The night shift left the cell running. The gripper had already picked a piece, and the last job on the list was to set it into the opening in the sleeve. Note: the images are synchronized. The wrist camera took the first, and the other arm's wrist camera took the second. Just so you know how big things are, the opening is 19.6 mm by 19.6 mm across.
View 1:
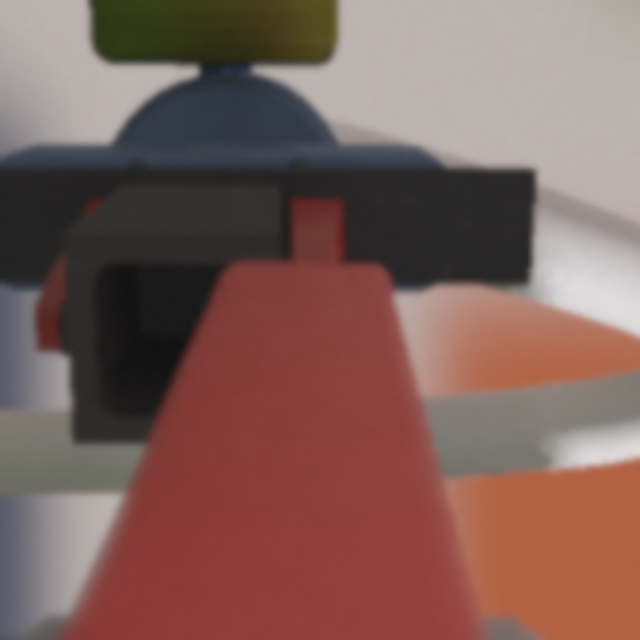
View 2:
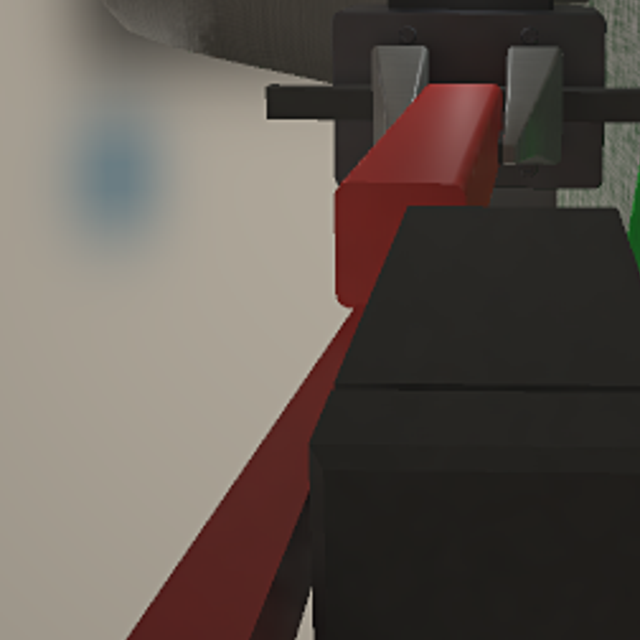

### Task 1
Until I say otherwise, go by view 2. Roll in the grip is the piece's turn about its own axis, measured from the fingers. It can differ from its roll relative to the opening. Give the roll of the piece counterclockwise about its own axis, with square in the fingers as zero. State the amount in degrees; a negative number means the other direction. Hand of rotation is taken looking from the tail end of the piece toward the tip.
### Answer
0
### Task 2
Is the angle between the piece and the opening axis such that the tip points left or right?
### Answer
Left
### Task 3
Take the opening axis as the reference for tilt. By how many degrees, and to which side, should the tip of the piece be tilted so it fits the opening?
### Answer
2° to the right
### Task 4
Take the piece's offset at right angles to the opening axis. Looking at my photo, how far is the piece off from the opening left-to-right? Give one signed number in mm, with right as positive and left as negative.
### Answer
-16.6 mm
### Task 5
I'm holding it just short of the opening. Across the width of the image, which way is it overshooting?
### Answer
To the left.
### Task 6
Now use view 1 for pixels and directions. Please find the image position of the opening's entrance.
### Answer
(173, 341)
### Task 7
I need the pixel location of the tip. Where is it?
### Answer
(304, 347)
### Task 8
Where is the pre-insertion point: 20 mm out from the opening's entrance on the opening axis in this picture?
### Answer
(158, 379)
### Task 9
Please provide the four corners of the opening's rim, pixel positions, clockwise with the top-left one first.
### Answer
(92, 263), (250, 263), (251, 417), (98, 417)
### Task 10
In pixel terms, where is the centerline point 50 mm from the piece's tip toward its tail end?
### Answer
(294, 491)
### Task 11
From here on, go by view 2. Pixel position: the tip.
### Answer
(400, 247)
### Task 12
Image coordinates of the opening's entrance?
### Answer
(511, 306)
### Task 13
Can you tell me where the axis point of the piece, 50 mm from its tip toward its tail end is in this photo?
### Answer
(439, 169)
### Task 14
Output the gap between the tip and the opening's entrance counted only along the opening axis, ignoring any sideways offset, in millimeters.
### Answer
15.9 mm
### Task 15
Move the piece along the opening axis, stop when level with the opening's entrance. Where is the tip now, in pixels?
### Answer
(385, 284)
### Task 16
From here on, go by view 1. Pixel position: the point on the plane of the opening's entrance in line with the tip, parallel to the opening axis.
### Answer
(302, 320)
